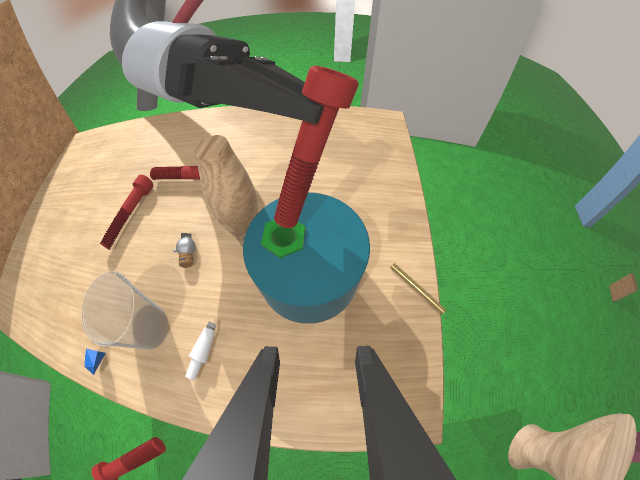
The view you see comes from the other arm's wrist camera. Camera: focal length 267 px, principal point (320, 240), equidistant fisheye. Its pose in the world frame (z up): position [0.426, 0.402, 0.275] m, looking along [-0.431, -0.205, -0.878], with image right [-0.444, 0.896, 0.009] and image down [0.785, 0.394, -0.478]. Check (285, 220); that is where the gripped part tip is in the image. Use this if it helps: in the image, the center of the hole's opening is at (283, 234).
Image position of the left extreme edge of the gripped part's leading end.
(274, 219)
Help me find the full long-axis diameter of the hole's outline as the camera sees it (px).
24
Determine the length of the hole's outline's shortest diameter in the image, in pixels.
21
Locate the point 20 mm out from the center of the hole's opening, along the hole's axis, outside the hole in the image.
(280, 221)
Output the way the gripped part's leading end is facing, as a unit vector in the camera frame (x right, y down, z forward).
[-0.31, 0.70, 0.65]
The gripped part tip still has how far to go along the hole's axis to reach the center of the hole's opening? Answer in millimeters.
14.3 mm
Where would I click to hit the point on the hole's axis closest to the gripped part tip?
(281, 225)
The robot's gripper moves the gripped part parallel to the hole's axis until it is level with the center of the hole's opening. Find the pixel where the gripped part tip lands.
(287, 229)
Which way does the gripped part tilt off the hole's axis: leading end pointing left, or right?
Left
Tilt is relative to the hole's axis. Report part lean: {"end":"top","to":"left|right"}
{"end":"top","to":"right"}
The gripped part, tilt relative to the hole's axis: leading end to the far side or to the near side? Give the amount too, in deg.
14° to the near side
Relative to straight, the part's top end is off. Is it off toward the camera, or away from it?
away
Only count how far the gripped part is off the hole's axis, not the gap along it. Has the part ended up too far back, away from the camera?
Yes
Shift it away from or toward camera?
Toward
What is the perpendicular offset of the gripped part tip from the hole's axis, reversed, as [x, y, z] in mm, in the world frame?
[5.9, -0.6, 0.0]
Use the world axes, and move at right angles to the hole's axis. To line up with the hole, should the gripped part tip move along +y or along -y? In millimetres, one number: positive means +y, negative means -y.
-0.6
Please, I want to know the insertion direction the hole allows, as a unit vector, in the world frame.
[0.00, 0.00, -1.00]
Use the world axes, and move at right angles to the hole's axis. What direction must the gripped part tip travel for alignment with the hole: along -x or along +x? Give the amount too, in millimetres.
5.9 mm +x
